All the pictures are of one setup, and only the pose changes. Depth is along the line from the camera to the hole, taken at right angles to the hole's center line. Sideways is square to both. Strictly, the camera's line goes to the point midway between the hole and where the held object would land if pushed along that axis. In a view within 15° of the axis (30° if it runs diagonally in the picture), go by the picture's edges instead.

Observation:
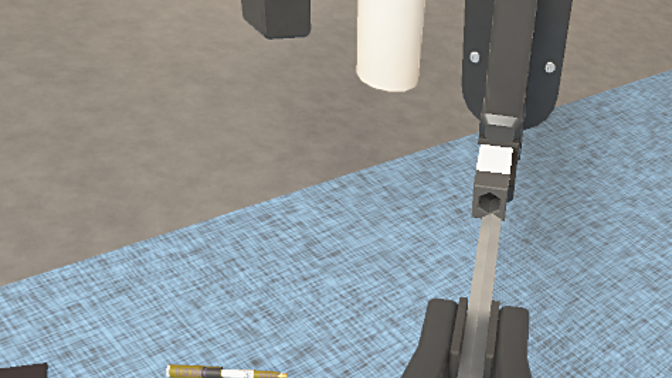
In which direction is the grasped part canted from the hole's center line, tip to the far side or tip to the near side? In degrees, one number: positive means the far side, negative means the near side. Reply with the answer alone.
0
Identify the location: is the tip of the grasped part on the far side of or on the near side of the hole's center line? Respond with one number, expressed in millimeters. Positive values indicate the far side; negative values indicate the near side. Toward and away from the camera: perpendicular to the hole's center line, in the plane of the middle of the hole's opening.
0.3
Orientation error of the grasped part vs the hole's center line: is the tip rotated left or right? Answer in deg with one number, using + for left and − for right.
0
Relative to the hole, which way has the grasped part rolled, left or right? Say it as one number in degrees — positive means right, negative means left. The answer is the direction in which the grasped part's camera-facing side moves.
-1
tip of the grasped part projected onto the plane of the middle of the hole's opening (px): (493, 205)

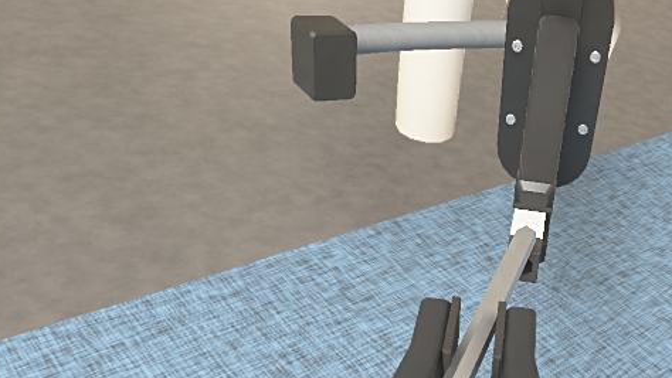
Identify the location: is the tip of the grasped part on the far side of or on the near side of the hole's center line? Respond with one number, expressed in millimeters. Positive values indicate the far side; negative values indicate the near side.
-12.9
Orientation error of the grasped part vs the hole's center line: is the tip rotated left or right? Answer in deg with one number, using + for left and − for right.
-9
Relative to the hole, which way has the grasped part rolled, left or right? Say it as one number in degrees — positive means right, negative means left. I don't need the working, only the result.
-7
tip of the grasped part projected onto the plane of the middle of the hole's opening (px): (527, 230)

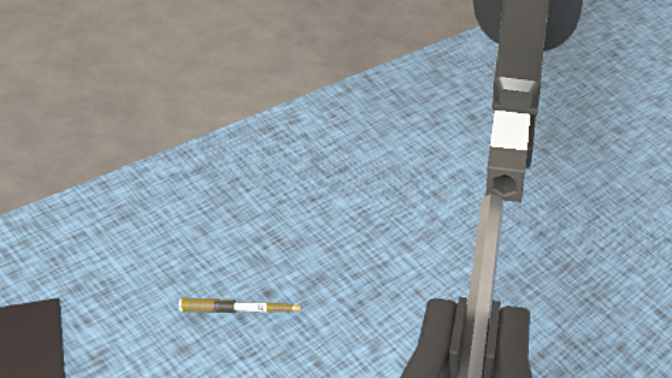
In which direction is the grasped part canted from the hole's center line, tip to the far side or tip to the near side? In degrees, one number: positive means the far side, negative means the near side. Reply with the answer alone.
0
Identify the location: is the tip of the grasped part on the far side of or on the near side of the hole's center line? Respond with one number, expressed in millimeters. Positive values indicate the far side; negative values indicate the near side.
6.1
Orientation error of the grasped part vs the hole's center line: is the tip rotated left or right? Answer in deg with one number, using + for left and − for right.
0
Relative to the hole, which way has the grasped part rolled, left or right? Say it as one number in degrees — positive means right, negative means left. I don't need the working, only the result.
-12
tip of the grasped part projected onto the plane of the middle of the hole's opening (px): (492, 201)

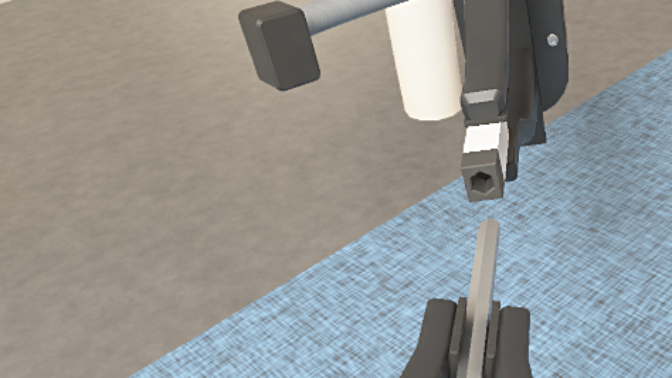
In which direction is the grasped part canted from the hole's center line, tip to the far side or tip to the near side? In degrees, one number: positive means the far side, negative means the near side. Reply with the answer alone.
2
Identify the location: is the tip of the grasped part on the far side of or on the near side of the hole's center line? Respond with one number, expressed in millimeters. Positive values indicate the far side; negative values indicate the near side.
10.5
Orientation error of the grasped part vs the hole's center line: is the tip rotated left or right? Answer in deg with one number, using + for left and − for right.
0
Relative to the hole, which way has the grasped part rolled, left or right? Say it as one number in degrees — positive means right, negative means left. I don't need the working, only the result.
0
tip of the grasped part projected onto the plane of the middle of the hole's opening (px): (491, 216)

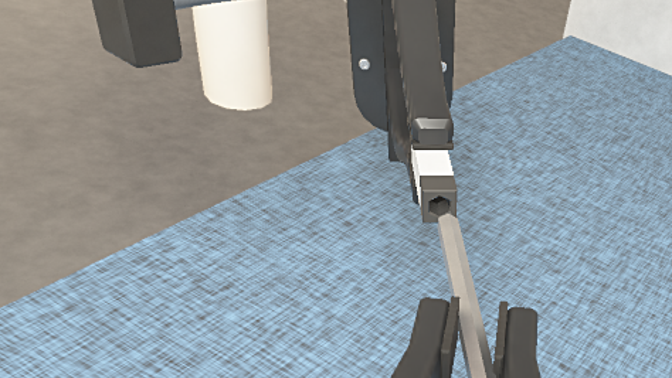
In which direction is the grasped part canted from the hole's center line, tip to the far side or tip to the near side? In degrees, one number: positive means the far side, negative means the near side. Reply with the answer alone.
0
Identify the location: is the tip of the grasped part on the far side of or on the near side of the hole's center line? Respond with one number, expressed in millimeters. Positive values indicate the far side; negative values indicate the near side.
-1.2
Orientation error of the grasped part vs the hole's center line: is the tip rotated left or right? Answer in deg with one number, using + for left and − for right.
0
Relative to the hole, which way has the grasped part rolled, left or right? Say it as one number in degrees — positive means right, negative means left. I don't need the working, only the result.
6
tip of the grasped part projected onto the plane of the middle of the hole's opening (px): (443, 203)

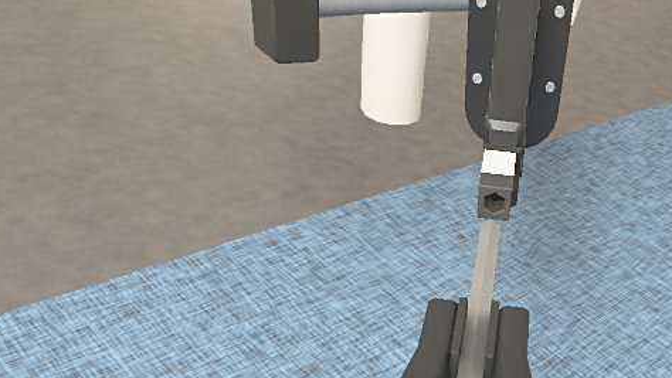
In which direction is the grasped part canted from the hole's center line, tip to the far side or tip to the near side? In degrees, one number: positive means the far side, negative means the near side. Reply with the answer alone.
0
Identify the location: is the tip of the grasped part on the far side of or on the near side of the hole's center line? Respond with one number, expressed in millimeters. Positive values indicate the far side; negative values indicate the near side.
0.0
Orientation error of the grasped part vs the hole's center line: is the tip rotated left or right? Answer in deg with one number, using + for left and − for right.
0
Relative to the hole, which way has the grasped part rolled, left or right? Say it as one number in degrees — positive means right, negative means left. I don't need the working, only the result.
0
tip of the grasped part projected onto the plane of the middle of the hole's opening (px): (494, 203)

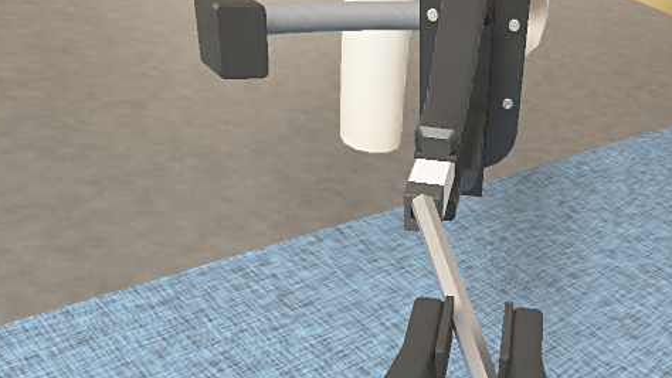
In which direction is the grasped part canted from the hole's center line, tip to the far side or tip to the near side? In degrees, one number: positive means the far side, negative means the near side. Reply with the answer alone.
-9
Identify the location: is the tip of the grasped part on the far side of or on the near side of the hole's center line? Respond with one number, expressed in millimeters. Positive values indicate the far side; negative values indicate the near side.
-4.6
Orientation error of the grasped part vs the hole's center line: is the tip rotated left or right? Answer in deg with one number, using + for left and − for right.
25
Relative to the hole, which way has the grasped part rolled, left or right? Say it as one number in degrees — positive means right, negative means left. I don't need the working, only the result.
0
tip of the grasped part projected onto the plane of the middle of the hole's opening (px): (422, 199)

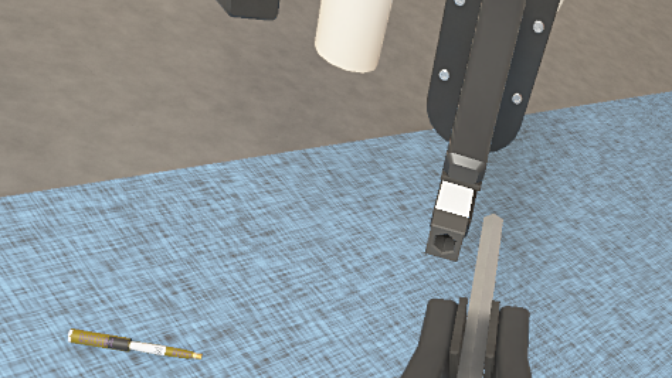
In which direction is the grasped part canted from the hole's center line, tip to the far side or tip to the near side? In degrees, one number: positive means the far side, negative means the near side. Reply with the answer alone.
0
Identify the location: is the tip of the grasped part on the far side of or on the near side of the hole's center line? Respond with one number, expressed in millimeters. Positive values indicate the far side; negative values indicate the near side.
-12.1
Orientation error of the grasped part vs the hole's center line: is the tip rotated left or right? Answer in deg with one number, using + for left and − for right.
0
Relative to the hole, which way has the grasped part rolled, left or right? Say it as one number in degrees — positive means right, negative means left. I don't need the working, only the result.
-10
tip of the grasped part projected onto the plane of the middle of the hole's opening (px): (493, 220)
